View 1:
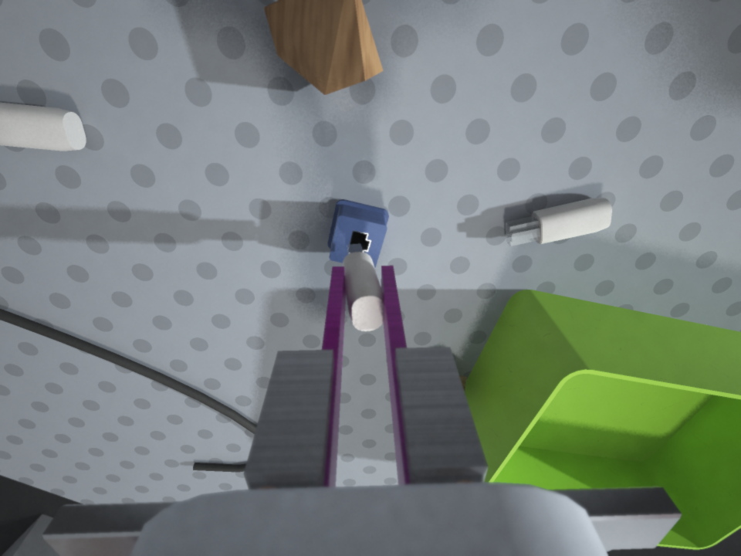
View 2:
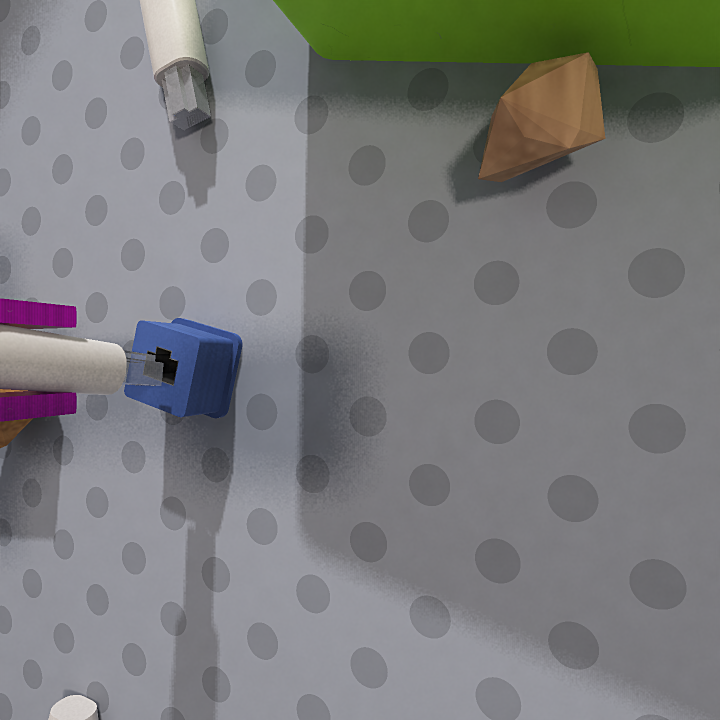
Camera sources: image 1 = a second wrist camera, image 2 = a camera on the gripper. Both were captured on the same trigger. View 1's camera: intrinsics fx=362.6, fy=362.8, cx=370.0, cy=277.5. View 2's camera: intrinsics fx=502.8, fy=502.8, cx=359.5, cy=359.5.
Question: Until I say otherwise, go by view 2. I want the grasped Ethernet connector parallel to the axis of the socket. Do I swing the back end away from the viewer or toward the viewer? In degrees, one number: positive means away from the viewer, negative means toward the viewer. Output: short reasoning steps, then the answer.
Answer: If it were straight, the grasped Ethernet connector would be seen about 46° from end-on
It's seen about 47° from end-on
Its back end leans 47 - 46 = 1° away from the viewer, so its tip points toward the viewer
Answer: -1
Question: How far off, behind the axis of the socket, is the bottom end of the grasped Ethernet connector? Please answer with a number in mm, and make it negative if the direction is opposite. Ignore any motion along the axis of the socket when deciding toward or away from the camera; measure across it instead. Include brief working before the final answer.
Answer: View 2: tip at (148, 374), socket at (160, 367)
View 1: tip at (354, 254), socket at (357, 243)
Let g be the gap along the axis, d the offset away from view 2's camera, and s the offset downward in view 2
s ≈ 1.8 mm
In view 2 it looks 3.3 mm out along the axis: 0.7 g + 0.71 d - 0.01 s = 3.3
In view 1 it looks 5.5 mm out along the axis: 0.43 g - 0.9 d + 0.05 s = 5.5
Solving: g = 7.3 mm, d = -2.5 mm
Answer: -2.5
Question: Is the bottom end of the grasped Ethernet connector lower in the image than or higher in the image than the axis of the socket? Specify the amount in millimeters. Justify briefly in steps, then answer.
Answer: Tip at (148, 374), socket at (160, 367)
Gap along the axis ≈ 7.3 mm
Pushed straight in, it lands at (166, 373)
Its miss has a component of 5.8 px toward the bottom of the picture
Scale that way ≈ 3.28 px/mm
Offset = 5.8 / 3.28 = 1.8 mm
Answer: Lower, 1.8 mm
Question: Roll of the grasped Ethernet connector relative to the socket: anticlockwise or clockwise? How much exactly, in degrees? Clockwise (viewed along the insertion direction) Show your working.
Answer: Across its tip, its midline runs from (146, 389) to (149, 359)
Matched to the socket, that would run from (143, 388) to (152, 359)
So it's rolled about 15° anticlockwise
Answer: Anticlockwise, 15°
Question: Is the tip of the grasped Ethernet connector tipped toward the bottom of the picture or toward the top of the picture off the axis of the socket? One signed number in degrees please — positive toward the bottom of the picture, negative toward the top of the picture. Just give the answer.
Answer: 7
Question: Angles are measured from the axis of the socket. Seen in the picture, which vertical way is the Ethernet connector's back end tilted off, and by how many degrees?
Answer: Up, 7°
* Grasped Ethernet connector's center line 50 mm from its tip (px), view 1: (368, 313)
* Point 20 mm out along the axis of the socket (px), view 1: (357, 262)
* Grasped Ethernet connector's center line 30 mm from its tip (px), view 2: (48, 362)
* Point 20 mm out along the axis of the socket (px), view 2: (104, 369)
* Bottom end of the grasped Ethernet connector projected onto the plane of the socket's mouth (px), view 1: (354, 248)
